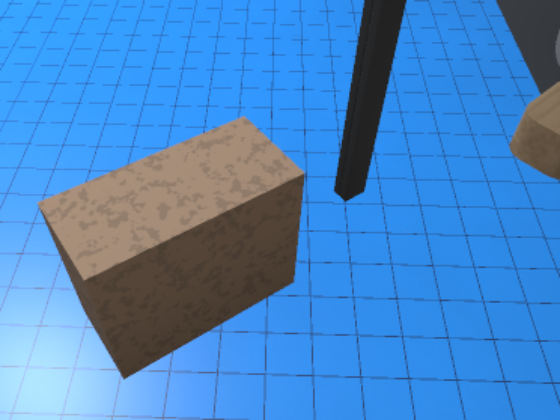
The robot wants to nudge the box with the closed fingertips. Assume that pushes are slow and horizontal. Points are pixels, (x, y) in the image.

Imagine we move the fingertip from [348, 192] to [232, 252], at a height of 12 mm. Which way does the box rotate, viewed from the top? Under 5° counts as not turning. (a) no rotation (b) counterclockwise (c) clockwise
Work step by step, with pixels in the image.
In the image, it goes mostly left.
The center of mass is at [183, 248]. Projected to the push's height, it's at [188, 275].
The push's line passes through the center of mass.
Pushing left, through the center of mass, slides it with almost no turn.
Answer: a
